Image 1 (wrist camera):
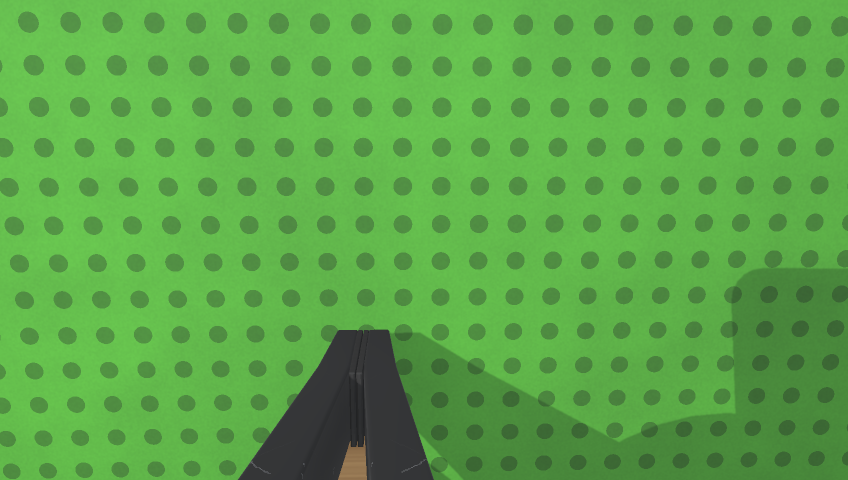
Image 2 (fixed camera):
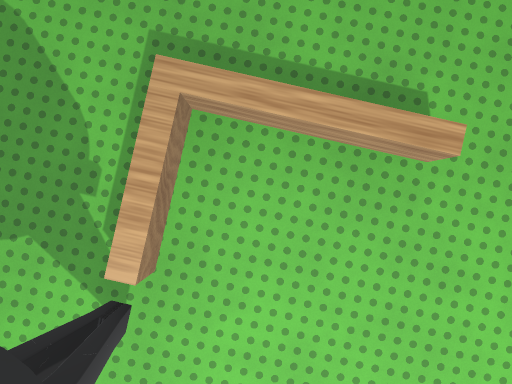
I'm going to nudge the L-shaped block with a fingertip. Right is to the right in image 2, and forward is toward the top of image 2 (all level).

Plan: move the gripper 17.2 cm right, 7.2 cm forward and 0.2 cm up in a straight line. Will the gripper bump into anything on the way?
No
